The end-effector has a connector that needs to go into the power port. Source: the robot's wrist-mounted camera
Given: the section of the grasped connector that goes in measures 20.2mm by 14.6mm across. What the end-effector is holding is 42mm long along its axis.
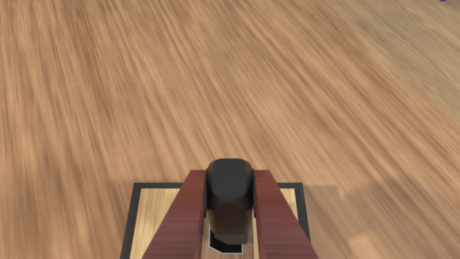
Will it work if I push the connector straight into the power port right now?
Not yet. Shift the connector 2 mm to the left. Then slide it straight in.

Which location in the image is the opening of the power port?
[225, 231]

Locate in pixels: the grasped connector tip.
[231, 223]

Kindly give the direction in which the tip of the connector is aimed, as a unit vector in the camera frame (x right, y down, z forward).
[0.02, 0.62, 0.79]

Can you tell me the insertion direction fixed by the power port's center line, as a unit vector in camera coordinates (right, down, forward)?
[0.00, 0.63, 0.78]

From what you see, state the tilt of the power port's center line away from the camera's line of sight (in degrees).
24

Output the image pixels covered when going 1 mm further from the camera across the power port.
2.0

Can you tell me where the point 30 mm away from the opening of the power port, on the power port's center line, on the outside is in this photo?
[225, 201]

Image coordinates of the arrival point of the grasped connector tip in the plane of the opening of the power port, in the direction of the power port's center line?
[230, 232]

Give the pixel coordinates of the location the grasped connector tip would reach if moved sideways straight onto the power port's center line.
[225, 222]
